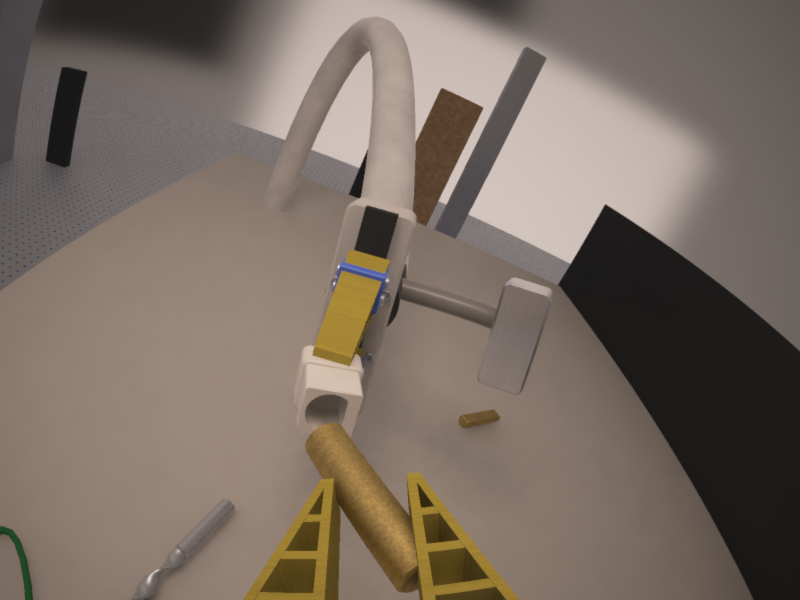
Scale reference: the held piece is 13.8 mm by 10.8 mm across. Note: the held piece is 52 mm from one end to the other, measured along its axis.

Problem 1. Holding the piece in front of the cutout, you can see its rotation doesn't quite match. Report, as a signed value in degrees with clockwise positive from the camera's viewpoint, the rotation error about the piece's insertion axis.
-8 degrees

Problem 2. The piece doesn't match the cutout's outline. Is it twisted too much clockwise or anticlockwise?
anticlockwise

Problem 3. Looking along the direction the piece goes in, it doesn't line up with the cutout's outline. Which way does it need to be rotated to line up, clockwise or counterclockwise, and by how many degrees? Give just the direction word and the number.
clockwise 8

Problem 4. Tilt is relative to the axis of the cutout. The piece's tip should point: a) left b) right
b

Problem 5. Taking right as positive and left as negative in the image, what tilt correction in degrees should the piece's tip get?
22°

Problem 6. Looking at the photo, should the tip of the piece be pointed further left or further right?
It should be pointed further right.

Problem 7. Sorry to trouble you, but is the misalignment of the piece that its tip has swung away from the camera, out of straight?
No

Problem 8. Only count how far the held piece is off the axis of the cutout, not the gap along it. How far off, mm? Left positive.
1.6 mm

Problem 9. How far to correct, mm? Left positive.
-1.6 mm

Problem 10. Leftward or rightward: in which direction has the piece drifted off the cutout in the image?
Leftward
